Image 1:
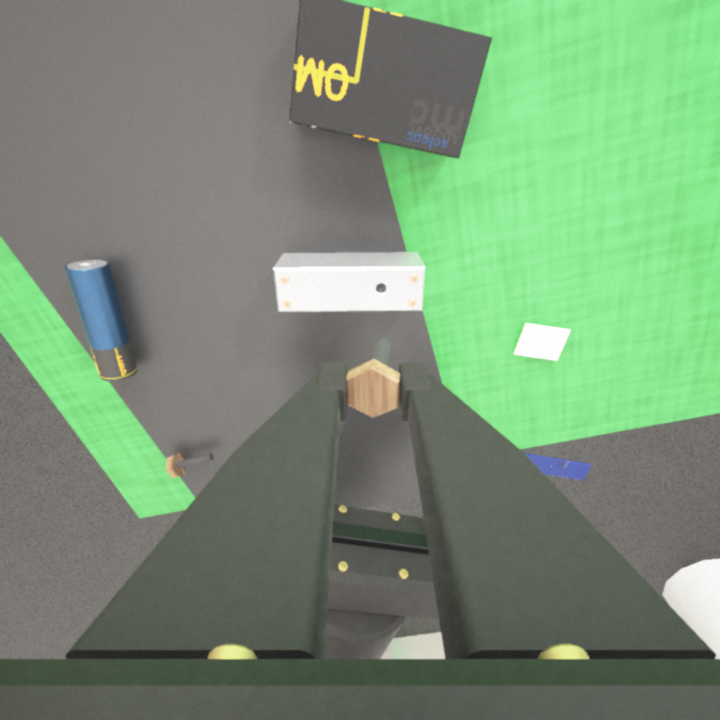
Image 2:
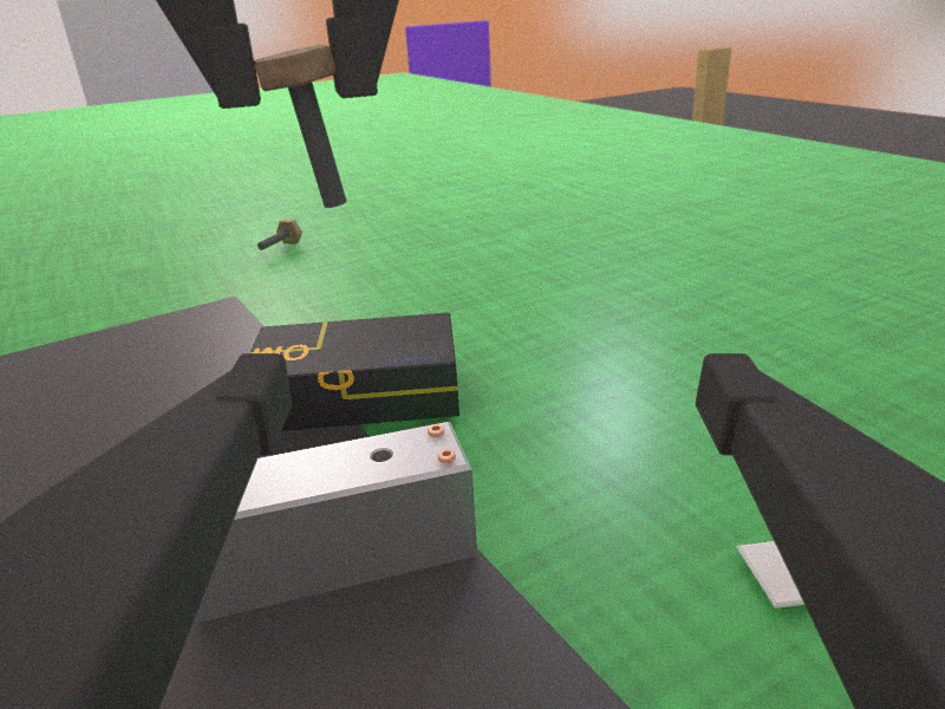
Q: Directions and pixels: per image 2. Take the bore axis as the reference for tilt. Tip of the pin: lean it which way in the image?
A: Left
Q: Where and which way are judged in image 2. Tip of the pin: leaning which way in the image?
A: Right
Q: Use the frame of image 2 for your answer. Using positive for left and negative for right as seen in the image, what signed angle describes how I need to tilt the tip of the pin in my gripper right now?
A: 8°
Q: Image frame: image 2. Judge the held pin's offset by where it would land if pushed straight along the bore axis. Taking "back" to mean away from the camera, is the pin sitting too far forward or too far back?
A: too far back
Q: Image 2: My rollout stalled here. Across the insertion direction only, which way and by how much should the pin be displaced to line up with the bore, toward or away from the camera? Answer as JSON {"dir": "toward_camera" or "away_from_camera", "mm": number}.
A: {"dir": "toward_camera", "mm": 1.7}
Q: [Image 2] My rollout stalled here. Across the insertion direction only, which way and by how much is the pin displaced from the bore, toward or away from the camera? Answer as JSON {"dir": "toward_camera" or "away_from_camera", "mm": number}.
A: {"dir": "away_from_camera", "mm": 1.7}
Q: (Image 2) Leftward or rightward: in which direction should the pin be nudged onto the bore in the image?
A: Rightward
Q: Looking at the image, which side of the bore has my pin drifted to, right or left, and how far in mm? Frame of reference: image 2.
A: Left, 2.6 mm
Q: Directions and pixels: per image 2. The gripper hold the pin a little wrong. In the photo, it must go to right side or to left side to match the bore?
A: Right side
